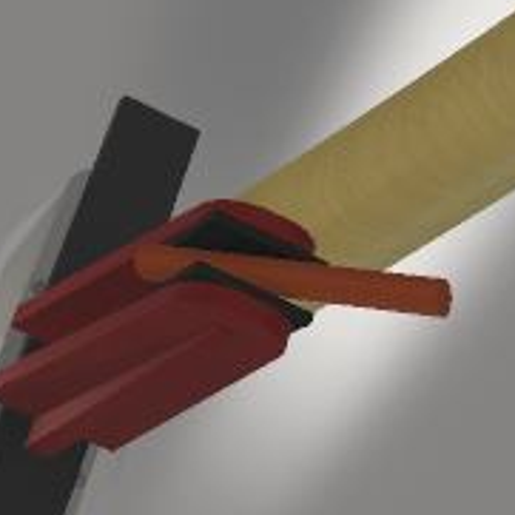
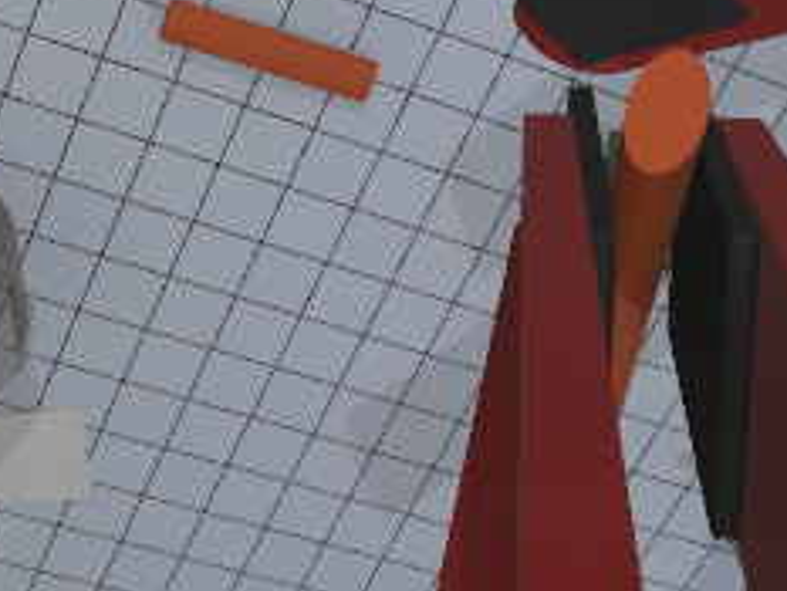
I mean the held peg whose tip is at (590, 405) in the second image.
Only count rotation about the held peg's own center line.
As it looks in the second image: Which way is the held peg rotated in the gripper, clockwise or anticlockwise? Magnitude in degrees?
15.8 deg clockwise
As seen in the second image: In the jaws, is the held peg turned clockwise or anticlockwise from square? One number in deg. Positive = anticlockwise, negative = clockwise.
-15.8
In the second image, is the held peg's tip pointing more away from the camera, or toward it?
away
